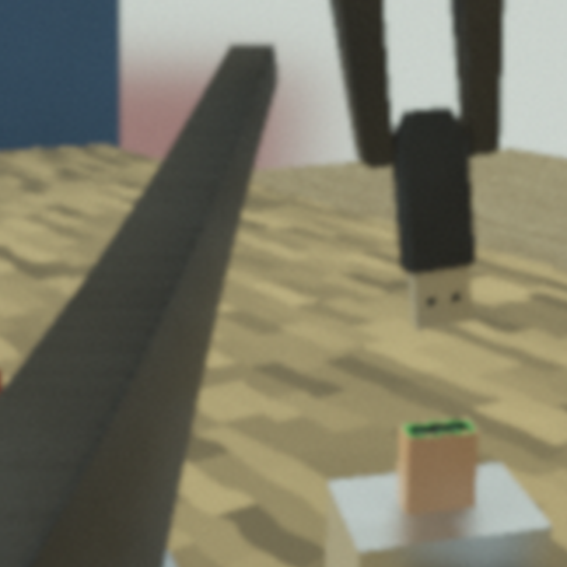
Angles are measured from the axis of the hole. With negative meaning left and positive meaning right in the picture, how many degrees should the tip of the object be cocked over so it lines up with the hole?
-6°

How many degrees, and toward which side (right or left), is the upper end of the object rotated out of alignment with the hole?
6° to the left
